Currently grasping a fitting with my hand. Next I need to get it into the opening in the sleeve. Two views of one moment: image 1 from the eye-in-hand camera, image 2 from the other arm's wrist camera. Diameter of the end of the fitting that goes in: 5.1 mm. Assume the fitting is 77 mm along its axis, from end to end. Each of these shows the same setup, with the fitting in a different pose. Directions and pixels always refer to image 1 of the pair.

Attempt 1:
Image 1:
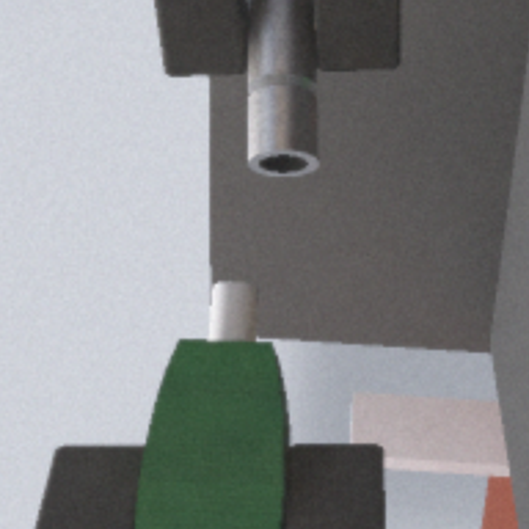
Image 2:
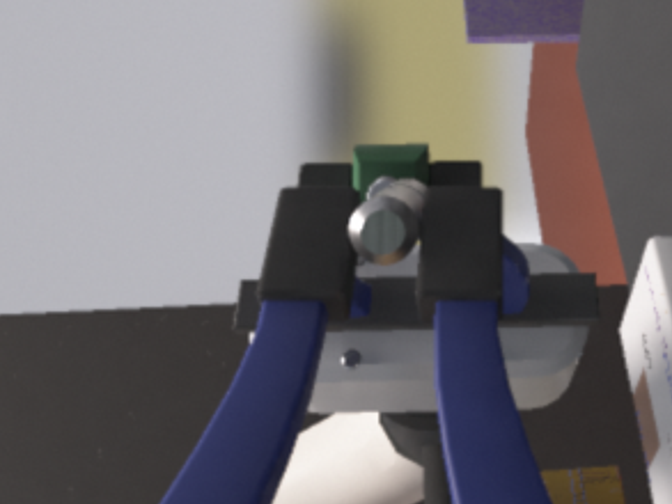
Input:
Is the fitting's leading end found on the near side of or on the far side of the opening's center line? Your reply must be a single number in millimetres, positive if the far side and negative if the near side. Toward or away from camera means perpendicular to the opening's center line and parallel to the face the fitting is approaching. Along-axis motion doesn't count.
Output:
1
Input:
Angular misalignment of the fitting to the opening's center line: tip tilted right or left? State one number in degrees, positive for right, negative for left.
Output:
4
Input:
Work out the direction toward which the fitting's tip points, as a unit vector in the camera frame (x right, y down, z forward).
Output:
[0.03, -0.95, 0.31]

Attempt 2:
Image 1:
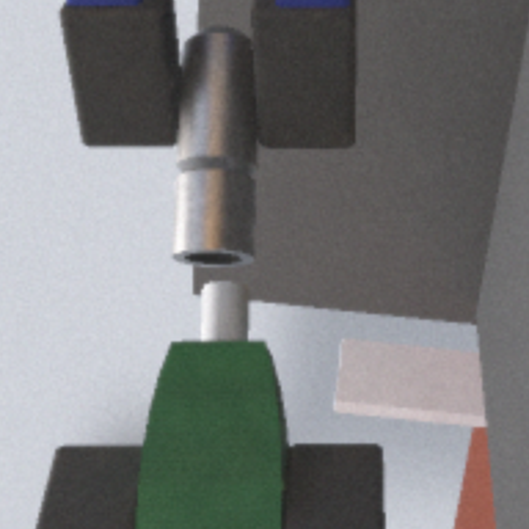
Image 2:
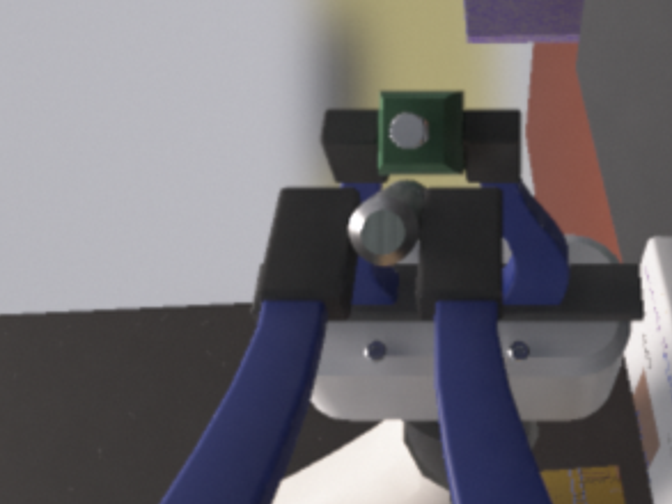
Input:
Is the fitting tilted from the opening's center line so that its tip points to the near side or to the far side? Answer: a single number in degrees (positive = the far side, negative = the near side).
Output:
3
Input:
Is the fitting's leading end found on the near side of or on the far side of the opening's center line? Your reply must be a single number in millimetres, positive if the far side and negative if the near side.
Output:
11
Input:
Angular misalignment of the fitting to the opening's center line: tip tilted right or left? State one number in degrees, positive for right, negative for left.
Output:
0
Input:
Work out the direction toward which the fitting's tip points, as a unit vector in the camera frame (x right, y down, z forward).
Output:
[-0.01, -0.96, 0.29]

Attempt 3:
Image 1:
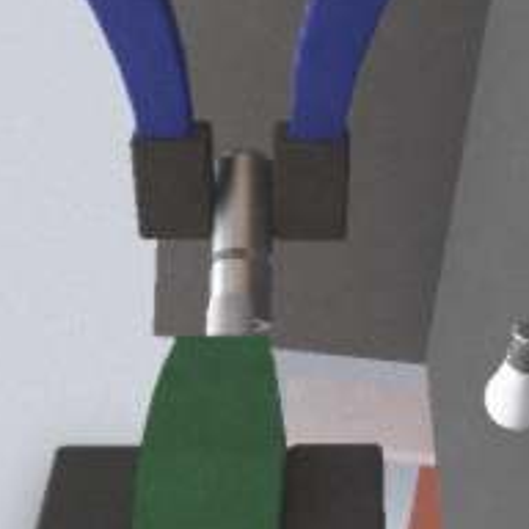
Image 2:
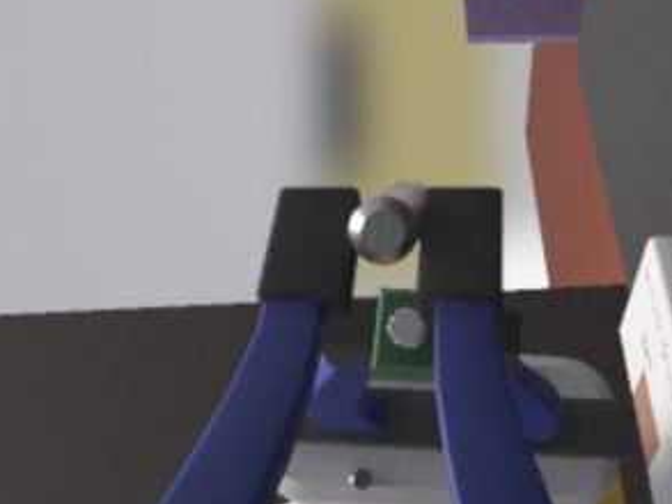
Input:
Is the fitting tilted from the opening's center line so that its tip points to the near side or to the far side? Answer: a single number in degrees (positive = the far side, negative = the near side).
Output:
18
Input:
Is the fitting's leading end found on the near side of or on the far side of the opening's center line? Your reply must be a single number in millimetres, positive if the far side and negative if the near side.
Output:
-17
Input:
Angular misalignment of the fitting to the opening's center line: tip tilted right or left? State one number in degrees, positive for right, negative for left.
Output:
2
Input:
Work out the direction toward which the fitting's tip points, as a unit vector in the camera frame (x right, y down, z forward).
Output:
[-0.02, -0.82, 0.57]

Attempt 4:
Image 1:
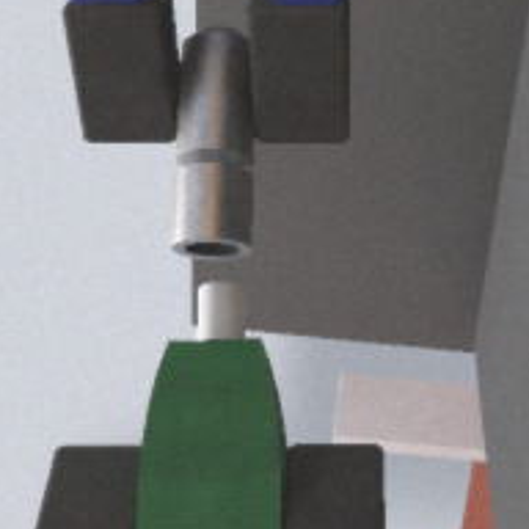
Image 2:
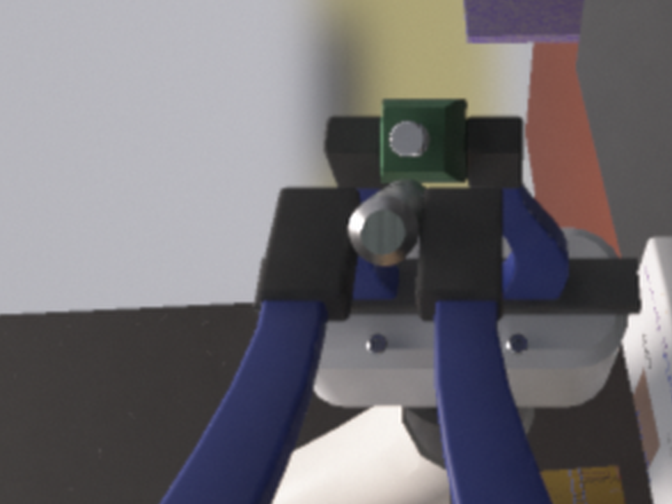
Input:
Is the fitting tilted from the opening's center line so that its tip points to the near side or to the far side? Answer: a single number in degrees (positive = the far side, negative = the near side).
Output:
3
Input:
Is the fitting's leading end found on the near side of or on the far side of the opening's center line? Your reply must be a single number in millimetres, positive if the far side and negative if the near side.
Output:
10
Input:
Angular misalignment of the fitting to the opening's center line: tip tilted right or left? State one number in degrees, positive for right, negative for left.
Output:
-1
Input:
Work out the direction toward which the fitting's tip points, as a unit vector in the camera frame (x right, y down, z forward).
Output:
[-0.04, -0.94, 0.33]

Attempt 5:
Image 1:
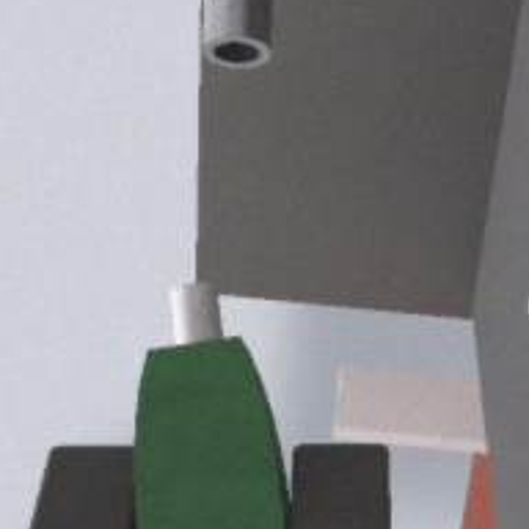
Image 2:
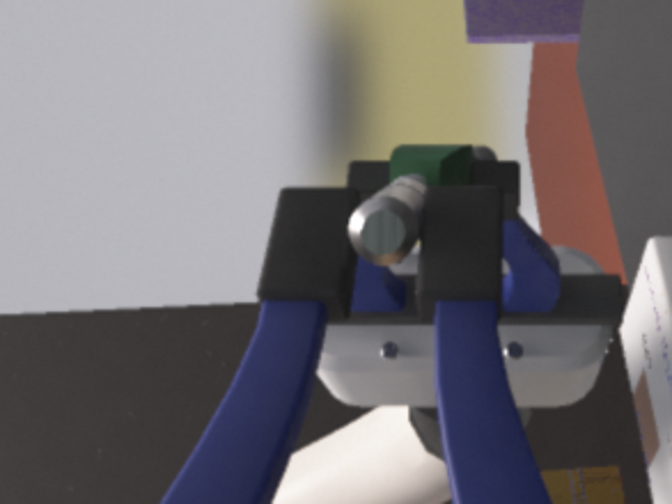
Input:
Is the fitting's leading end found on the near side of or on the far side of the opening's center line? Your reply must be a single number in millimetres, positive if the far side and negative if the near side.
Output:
0
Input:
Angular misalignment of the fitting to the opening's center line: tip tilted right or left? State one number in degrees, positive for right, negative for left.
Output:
-8
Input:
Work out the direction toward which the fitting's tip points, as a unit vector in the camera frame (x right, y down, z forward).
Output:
[-0.16, -0.95, 0.28]
